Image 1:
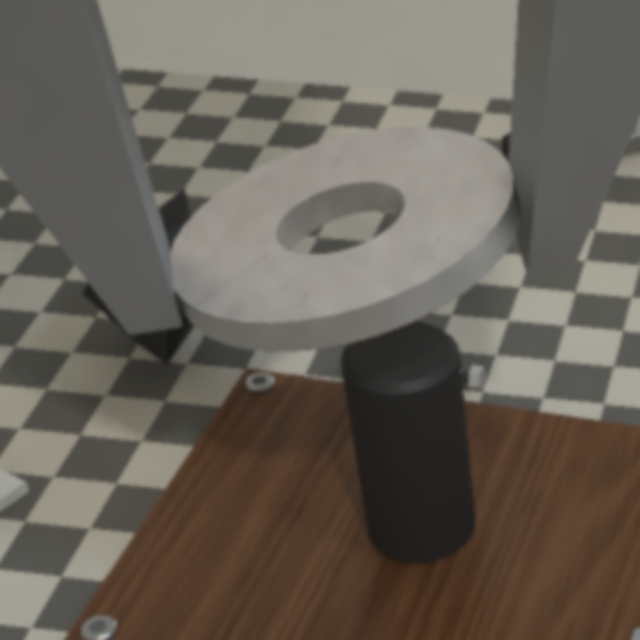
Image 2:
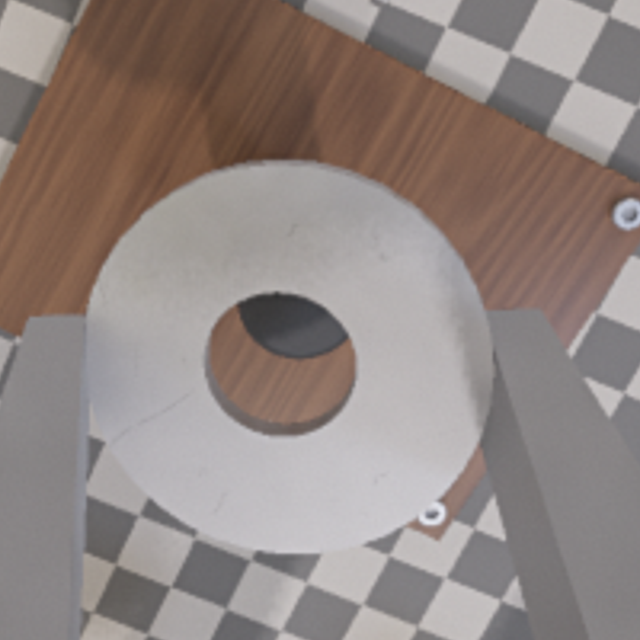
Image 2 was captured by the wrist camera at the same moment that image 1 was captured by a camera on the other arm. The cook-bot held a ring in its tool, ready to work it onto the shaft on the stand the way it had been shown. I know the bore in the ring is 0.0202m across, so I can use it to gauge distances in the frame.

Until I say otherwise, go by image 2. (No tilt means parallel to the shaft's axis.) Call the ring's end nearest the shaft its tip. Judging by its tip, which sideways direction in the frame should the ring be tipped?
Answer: Left

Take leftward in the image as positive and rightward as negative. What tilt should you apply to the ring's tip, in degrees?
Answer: 9°

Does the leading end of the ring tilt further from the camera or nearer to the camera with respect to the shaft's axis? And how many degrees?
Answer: 7° further

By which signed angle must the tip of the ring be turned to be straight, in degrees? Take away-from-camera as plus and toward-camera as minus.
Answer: -7°
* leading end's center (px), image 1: (351, 246)
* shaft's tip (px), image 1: (399, 350)
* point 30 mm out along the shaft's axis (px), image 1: (379, 191)
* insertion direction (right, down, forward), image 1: [-0.01, 0.73, 0.68]
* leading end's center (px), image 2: (282, 353)
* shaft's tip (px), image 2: (302, 303)
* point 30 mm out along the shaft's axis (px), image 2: (330, 379)
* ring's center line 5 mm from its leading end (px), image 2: (279, 364)
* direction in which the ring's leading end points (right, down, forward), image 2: [0.25, -0.19, 0.95]
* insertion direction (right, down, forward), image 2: [0.07, -0.26, 0.96]
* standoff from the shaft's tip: 21.0 mm
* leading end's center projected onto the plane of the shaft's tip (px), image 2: (267, 303)
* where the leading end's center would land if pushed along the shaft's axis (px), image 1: (367, 355)

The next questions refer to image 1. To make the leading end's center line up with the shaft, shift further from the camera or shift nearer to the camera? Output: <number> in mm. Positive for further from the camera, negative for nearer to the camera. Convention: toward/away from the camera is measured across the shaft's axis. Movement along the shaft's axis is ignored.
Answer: 0.3
